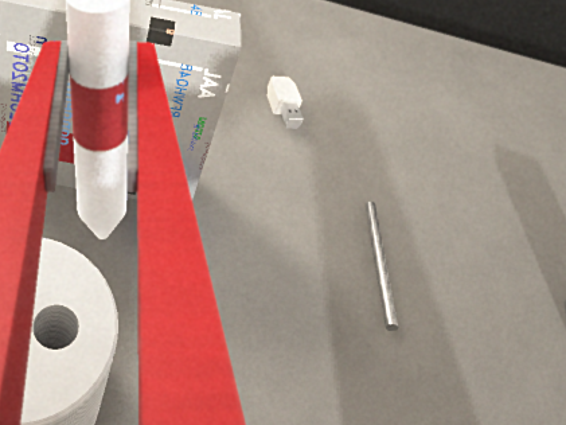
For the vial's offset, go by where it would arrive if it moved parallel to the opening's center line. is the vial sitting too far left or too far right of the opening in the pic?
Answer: too far right

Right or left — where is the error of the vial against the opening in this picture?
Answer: Right

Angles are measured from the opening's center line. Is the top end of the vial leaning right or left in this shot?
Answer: Left.

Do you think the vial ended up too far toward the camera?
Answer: No
